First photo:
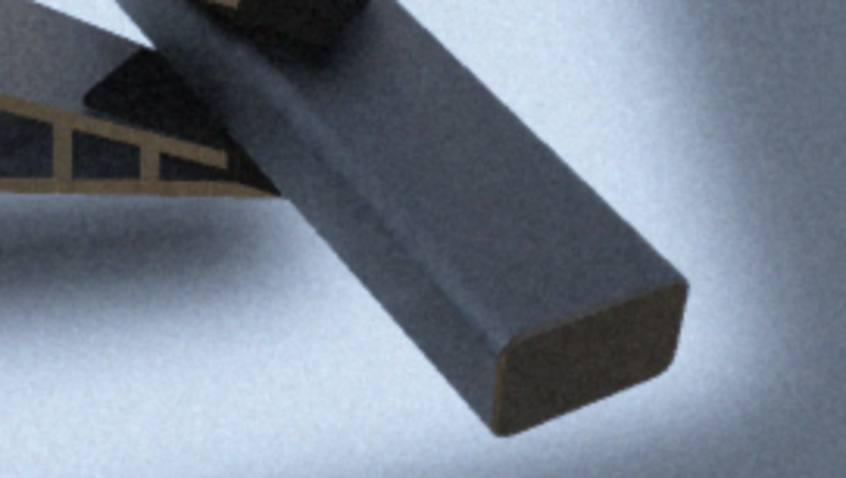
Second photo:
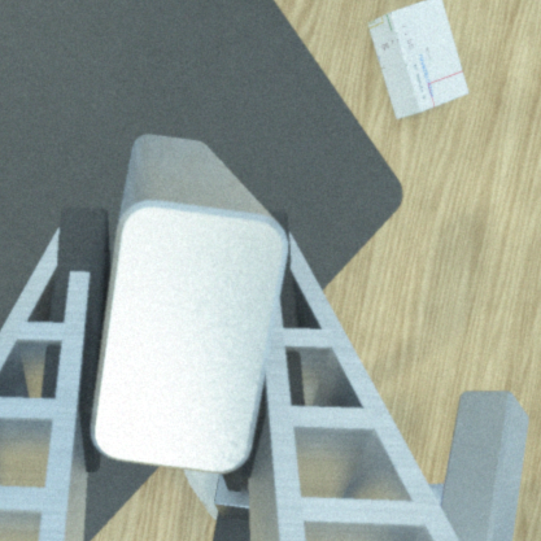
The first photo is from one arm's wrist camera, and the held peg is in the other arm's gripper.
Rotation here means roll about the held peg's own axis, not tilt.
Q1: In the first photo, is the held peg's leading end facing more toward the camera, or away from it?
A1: Toward
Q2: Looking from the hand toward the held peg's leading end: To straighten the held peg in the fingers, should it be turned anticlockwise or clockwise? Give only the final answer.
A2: Anticlockwise
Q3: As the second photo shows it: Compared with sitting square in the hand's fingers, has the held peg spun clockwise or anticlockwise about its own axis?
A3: Clockwise
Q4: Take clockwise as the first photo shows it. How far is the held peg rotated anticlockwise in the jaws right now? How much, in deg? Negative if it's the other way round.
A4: +7
